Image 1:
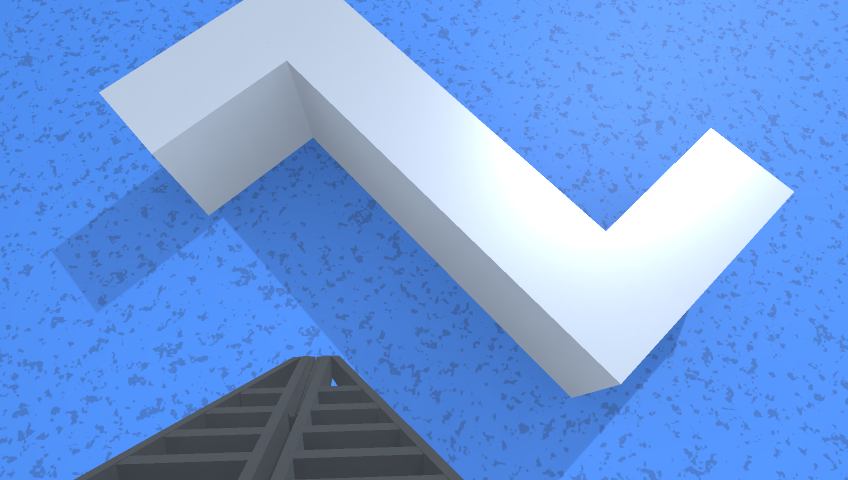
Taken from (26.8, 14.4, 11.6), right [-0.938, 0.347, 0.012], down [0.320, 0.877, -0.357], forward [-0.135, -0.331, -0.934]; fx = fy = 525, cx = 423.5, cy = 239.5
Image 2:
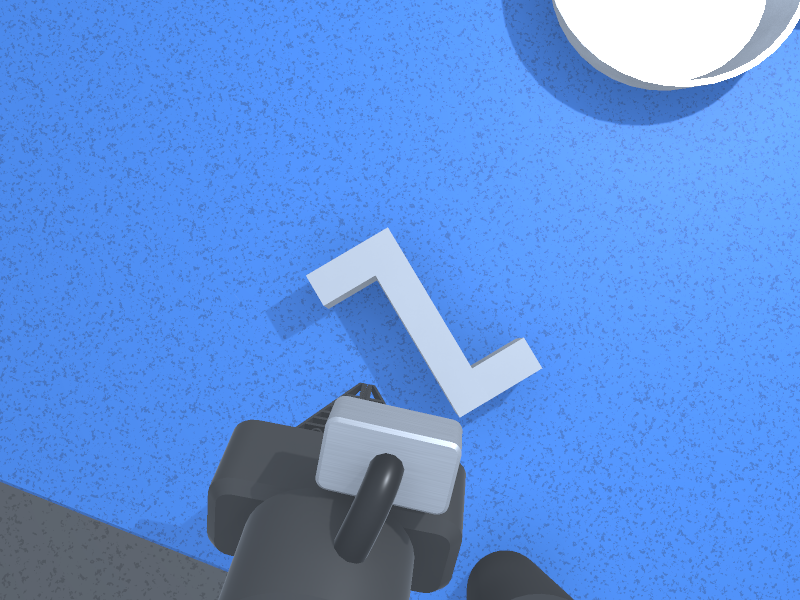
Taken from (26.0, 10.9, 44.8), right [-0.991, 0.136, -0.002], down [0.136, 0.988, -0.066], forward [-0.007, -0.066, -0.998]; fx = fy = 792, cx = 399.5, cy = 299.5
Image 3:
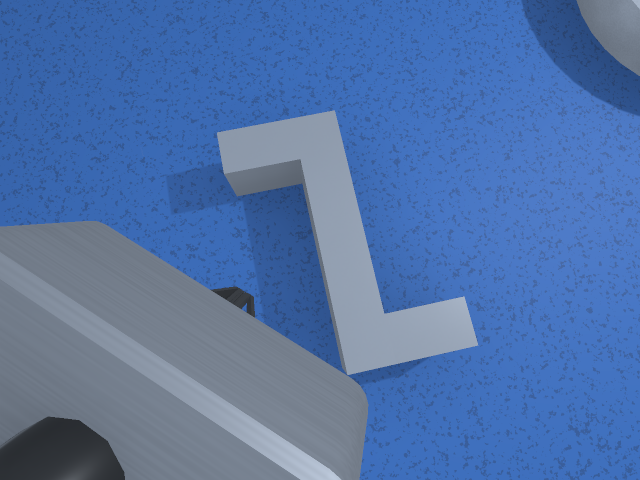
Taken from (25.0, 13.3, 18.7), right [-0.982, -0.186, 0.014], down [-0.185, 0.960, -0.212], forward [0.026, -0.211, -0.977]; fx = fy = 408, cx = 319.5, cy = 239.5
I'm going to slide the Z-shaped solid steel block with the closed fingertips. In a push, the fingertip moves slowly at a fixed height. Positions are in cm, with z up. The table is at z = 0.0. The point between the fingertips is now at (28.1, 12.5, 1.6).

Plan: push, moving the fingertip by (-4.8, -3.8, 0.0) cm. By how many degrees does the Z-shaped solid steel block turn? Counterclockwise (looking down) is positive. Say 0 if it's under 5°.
24
